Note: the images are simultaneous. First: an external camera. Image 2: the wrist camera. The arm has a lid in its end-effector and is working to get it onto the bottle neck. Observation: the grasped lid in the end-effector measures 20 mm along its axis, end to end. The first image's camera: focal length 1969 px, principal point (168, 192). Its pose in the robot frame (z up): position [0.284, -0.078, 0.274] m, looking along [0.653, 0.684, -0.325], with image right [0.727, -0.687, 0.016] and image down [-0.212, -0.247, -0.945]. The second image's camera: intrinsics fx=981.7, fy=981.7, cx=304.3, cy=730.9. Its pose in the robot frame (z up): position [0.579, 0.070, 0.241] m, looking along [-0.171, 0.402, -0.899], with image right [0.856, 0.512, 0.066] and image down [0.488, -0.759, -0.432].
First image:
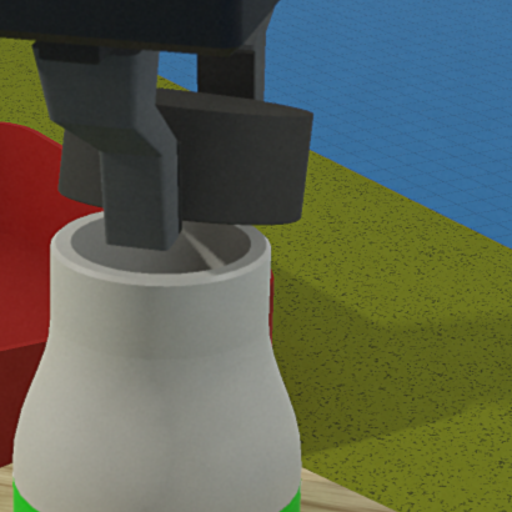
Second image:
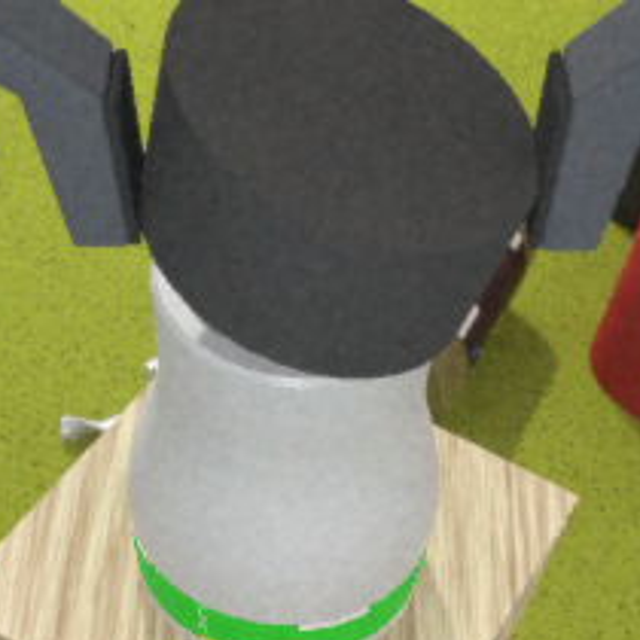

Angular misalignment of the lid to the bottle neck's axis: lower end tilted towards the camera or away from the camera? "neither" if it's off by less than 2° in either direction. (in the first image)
Towards

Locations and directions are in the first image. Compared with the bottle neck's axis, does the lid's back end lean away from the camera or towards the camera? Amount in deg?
Away, 12°

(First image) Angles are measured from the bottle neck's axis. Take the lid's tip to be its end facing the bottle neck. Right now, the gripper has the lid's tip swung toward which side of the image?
Left

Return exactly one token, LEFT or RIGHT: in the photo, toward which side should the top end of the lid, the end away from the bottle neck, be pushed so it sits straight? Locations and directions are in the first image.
LEFT

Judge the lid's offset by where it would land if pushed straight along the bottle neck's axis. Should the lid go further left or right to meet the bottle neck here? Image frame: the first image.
left
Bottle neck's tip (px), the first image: (160, 241)
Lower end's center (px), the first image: (179, 204)
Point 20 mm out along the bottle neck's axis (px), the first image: (162, 140)
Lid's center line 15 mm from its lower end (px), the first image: (188, 125)
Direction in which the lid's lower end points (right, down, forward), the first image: [-0.11, 0.99, 0.12]
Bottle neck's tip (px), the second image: (299, 272)
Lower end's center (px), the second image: (311, 242)
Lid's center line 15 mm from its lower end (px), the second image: (348, 139)
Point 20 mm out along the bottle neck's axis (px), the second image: (309, 133)
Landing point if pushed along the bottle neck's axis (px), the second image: (307, 288)
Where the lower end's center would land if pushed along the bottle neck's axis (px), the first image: (178, 241)

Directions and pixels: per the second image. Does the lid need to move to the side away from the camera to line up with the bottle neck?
Yes

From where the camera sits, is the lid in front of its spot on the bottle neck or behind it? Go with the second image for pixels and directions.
in front

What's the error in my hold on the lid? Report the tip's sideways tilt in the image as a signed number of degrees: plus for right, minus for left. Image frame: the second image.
-13°

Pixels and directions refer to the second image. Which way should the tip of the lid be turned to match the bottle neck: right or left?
Right
